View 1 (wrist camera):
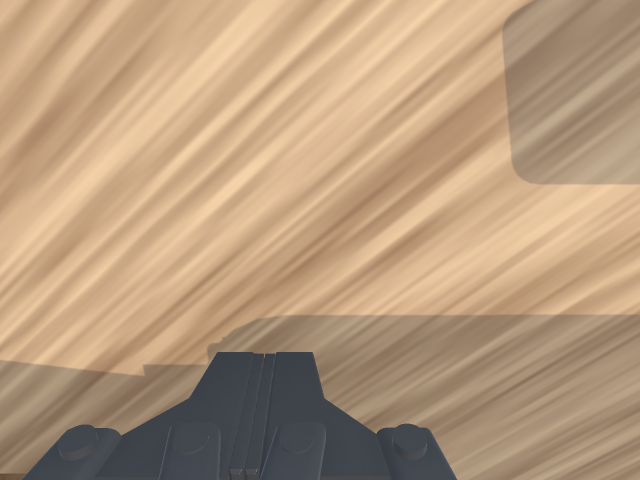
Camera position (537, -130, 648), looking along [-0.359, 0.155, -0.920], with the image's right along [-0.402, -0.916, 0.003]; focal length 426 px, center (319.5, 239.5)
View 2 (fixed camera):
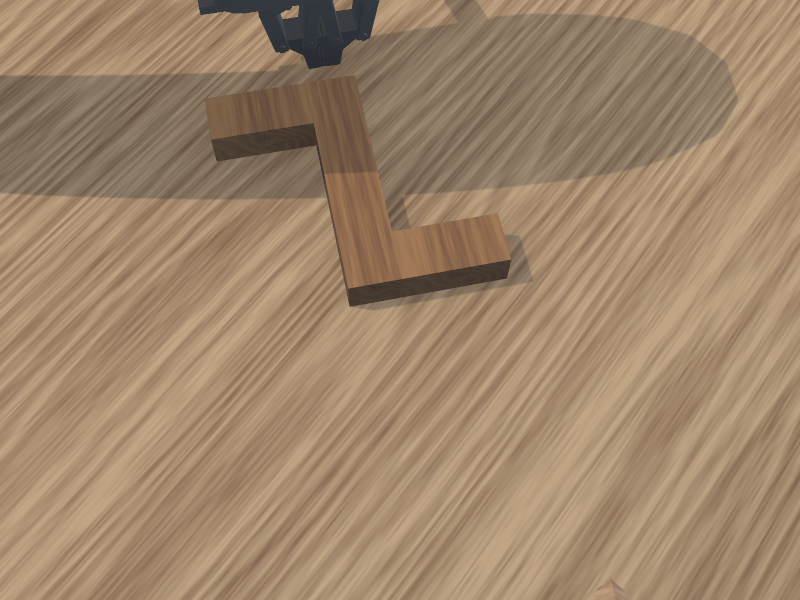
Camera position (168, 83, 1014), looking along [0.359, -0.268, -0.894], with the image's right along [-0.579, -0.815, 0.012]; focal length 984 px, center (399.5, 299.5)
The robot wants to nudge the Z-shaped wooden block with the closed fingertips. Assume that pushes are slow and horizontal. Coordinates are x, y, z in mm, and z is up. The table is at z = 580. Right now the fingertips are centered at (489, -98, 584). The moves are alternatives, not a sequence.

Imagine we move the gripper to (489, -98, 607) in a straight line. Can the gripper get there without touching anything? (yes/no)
yes

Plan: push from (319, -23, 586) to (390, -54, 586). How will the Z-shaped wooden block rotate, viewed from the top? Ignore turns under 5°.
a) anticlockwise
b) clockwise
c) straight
c
